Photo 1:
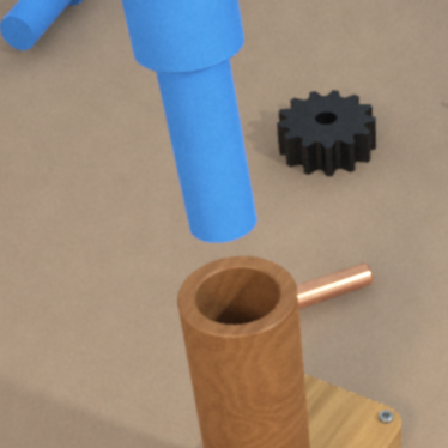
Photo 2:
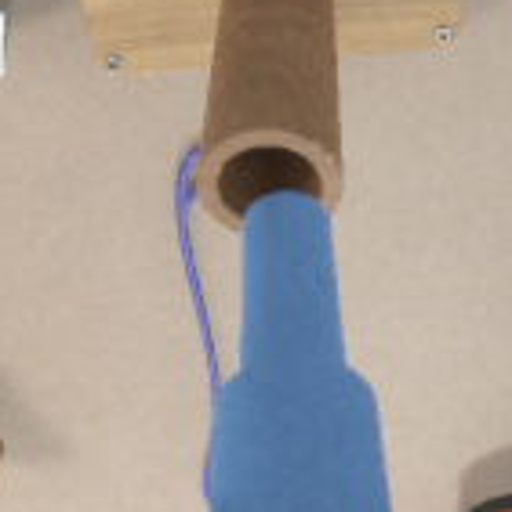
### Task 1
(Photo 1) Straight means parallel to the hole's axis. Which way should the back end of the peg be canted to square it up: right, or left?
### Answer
It should be canted right.

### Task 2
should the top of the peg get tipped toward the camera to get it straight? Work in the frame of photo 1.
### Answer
yes

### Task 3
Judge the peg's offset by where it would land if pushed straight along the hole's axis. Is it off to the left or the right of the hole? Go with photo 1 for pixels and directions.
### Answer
left

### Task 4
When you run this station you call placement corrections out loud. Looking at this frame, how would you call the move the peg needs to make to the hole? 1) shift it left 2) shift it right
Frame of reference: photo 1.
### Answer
2

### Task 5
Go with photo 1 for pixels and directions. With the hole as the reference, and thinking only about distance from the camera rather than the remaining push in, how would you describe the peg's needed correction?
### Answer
Closer to the camera

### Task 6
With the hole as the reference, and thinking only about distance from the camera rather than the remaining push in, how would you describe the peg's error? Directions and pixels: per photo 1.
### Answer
Further from the camera than the target
